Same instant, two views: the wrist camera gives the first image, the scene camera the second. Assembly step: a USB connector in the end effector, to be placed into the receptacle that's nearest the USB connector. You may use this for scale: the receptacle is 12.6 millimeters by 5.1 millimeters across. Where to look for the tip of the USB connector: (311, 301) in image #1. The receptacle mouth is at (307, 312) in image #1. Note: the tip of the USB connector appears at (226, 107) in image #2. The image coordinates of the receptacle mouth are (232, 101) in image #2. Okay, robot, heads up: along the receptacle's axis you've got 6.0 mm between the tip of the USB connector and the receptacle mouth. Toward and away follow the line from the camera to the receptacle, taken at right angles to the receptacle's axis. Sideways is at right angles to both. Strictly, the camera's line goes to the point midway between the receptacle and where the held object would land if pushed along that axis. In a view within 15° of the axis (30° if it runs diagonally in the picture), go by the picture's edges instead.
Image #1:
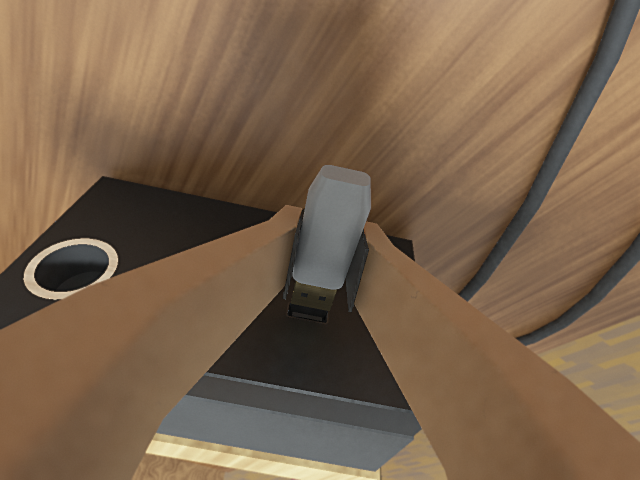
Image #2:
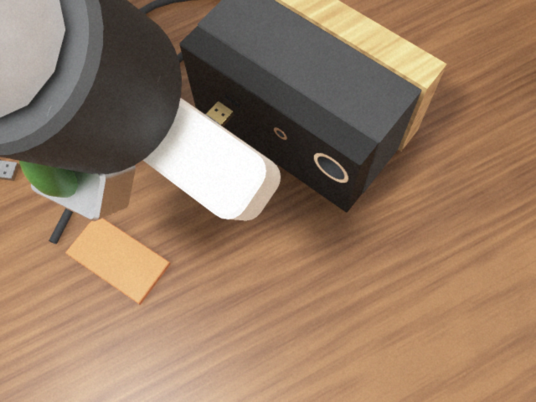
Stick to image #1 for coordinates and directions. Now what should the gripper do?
It's lined up and straight, so push it straight in.
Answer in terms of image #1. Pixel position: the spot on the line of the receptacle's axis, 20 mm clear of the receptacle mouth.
(318, 272)
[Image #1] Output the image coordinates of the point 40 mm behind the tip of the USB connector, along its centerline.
(339, 198)
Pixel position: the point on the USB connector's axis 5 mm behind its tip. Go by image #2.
(220, 113)
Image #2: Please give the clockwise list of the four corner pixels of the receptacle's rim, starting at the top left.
(224, 93), (240, 104), (240, 108), (225, 98)
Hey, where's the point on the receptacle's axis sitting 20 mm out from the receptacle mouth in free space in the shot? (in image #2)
(211, 124)
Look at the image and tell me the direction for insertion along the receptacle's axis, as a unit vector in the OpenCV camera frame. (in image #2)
[0.62, -0.73, 0.29]
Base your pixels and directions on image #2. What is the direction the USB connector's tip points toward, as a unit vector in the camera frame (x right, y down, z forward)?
[0.62, -0.73, 0.29]
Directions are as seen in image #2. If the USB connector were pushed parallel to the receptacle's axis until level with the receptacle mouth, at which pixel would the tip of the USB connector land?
(232, 101)
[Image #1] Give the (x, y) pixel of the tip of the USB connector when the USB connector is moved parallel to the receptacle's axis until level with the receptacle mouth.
(308, 312)
